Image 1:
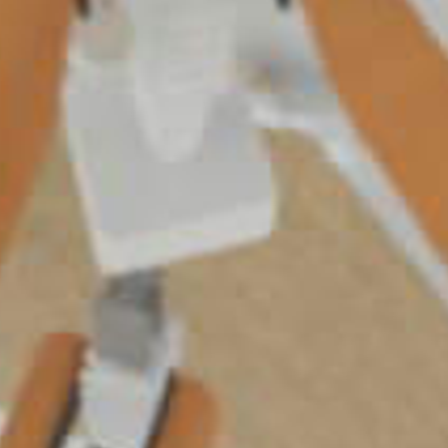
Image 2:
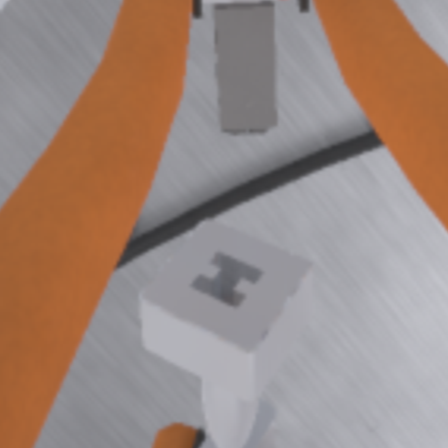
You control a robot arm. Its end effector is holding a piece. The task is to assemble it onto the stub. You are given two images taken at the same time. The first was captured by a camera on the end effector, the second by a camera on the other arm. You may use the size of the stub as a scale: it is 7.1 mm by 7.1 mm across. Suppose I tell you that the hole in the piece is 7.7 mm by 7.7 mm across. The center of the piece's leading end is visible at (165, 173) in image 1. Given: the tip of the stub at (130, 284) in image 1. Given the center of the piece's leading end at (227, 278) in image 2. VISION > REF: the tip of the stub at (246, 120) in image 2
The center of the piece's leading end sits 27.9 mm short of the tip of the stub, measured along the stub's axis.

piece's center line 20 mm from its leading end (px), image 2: (231, 386)
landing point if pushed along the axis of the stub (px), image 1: (162, 276)
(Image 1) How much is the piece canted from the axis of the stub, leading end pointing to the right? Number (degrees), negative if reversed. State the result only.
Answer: 0
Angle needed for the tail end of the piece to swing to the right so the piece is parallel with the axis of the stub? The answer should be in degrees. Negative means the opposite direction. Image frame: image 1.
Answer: 0
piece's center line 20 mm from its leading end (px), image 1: (169, 80)
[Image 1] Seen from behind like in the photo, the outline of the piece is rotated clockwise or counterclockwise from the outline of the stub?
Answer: counterclockwise
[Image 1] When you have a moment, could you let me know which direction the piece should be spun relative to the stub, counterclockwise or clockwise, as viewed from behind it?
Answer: Clockwise
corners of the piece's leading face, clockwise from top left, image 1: (63, 115), (222, 78), (274, 235), (102, 278)
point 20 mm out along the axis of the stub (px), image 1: (129, 213)
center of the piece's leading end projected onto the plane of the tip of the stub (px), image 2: (219, 110)
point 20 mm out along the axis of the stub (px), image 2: (251, 244)
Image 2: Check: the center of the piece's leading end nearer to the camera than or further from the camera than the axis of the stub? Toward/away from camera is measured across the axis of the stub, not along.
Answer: further
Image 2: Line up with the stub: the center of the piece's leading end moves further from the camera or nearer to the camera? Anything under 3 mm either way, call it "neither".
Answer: neither
